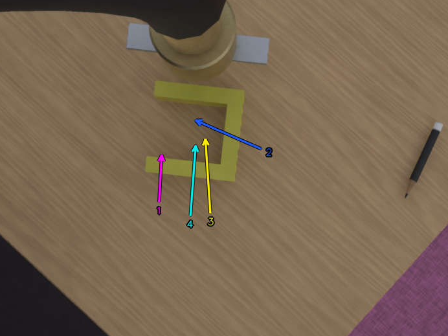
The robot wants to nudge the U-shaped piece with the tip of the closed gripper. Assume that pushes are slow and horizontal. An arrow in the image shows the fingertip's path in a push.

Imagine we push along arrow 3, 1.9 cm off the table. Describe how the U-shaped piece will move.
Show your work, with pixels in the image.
The push goes from [210, 212] to [205, 139].
In the image, it goes mostly up.
The center of mass is at [205, 133].
The push's line passes through the center of mass.
Pushing up, through the center of mass, slides it with almost no turn.
Answer: It slides along with almost no turn.
